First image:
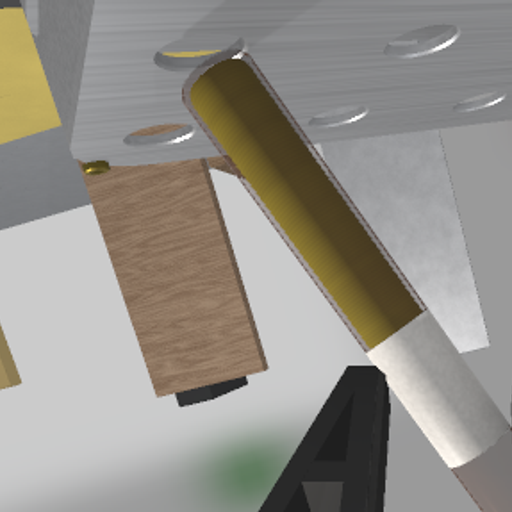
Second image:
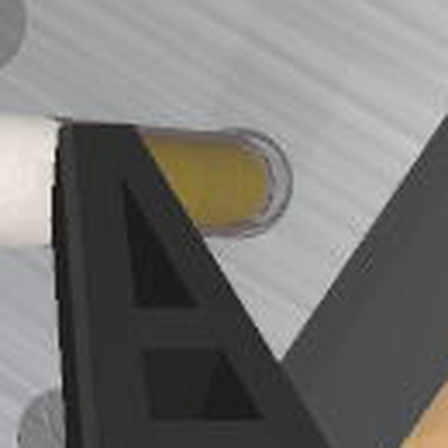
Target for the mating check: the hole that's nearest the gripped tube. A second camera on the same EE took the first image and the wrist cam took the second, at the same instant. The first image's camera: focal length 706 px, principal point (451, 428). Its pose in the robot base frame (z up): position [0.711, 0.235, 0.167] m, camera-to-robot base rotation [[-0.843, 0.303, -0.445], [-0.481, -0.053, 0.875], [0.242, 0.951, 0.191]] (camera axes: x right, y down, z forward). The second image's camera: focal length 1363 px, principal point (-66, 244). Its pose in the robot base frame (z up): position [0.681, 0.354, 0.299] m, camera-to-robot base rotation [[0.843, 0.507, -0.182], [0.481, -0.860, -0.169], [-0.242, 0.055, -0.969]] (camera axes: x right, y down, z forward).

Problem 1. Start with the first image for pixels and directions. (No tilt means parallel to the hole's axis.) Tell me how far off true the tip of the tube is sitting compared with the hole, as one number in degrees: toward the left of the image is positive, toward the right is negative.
21°
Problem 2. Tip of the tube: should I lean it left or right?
Right.
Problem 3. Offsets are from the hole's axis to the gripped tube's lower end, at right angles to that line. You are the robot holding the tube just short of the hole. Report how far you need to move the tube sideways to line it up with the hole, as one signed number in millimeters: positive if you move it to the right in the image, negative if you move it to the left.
-0.7 mm
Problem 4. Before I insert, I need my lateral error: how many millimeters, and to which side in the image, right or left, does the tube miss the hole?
0.7 mm, right
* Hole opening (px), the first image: (202, 53)
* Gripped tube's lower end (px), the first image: (213, 74)
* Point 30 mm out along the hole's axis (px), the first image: (260, 252)
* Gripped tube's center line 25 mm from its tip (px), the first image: (313, 215)
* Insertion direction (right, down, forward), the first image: [-0.24, -0.95, -0.19]
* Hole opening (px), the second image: (235, 183)
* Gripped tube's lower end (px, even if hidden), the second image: (227, 184)
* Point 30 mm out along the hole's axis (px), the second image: (226, 187)
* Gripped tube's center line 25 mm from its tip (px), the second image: (135, 182)
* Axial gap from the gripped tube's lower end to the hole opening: 3.3 mm
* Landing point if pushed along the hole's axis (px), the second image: (228, 184)
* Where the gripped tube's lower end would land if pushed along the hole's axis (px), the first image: (206, 52)
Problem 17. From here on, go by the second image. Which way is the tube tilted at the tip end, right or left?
Right
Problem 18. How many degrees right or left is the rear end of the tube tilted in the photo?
21° left.
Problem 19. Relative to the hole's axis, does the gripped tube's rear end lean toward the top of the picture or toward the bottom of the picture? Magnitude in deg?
Up, 1 deg
